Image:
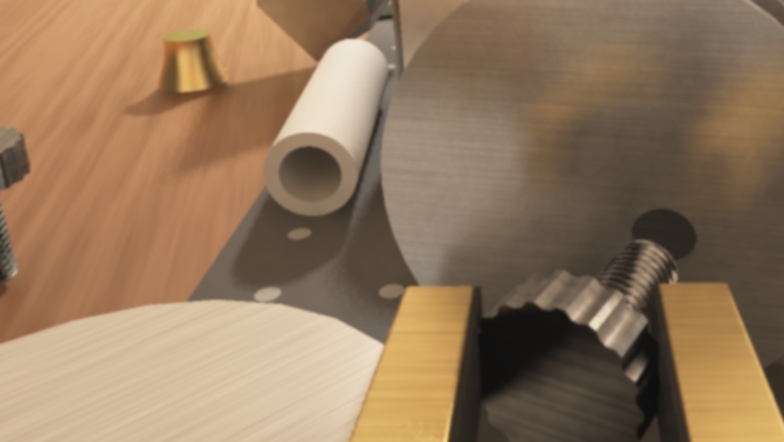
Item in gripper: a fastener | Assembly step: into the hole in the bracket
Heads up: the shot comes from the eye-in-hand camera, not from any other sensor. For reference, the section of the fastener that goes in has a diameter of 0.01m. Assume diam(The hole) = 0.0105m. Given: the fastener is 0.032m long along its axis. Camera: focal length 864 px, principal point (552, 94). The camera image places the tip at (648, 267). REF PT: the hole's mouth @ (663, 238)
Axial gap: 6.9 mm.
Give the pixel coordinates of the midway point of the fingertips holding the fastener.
(566, 327)
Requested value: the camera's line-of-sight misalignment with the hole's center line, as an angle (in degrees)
29°
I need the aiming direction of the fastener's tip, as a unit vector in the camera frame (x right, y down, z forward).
[0.46, -0.30, 0.84]
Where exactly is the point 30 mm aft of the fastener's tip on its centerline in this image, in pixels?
(558, 381)
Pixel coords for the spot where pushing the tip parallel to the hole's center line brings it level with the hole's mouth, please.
(653, 245)
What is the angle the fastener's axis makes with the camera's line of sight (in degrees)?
36°
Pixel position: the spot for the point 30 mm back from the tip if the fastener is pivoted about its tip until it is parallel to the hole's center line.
(620, 397)
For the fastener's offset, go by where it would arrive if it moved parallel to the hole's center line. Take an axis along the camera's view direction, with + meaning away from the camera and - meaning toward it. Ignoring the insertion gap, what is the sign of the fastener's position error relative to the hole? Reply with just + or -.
+
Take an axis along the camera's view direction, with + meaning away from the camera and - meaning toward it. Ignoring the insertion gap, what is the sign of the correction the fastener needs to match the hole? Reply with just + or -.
-
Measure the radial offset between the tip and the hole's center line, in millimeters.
2.1 mm
